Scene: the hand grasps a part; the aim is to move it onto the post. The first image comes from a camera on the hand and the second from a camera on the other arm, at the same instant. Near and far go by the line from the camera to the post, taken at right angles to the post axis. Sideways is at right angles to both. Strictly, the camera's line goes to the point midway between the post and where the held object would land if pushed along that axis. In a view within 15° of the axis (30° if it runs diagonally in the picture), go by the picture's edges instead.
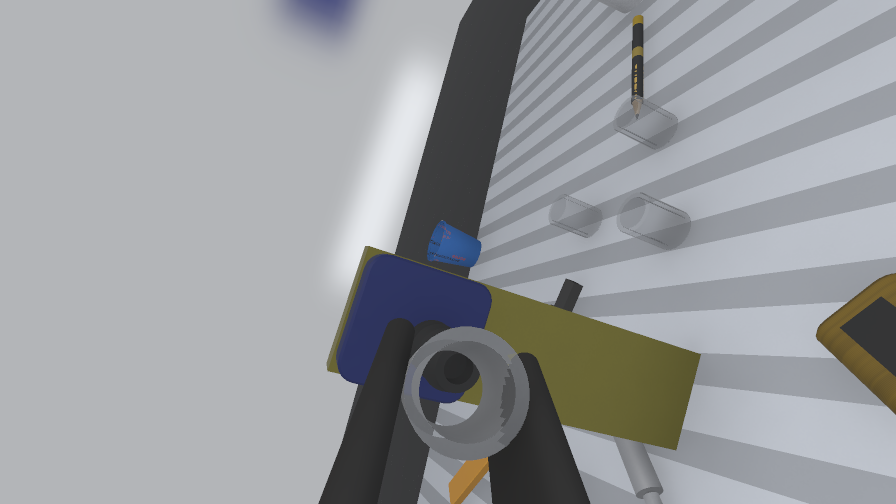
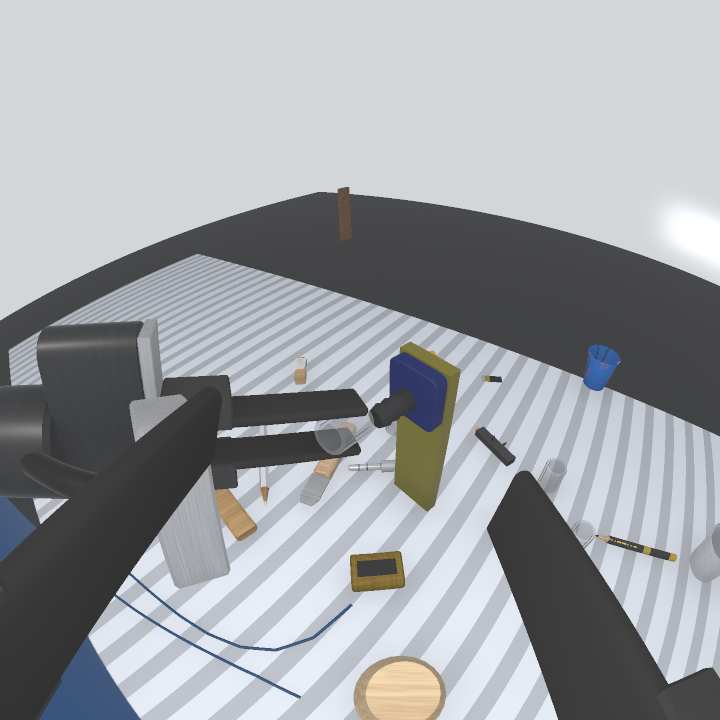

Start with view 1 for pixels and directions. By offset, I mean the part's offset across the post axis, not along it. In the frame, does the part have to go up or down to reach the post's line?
It has to go up in the frame.

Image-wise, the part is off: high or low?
Low

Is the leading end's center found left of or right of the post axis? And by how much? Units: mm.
Left, 6.3 mm

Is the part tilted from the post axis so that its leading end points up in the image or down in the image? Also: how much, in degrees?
Down, 17°

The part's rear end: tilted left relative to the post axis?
Yes

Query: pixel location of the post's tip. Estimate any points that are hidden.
(458, 368)

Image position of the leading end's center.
(447, 387)

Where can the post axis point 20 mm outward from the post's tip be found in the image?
(490, 395)

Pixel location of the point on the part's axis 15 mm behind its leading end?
(457, 388)

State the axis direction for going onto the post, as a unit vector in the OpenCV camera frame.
[-0.31, -0.02, 0.95]

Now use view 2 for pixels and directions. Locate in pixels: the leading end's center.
(359, 418)

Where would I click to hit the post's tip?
(375, 419)

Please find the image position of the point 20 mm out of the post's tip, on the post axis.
(349, 435)

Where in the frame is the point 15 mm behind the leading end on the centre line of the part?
(343, 428)

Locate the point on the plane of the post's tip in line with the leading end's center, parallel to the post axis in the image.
(372, 410)

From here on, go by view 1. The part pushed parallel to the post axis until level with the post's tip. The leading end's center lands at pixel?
(434, 374)

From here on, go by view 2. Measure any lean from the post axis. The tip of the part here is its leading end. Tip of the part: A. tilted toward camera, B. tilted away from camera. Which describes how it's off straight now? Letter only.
B

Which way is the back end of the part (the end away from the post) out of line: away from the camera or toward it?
Toward it

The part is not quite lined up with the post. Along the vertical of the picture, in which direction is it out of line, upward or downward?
Upward

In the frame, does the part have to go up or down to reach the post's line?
It has to go down in the frame.
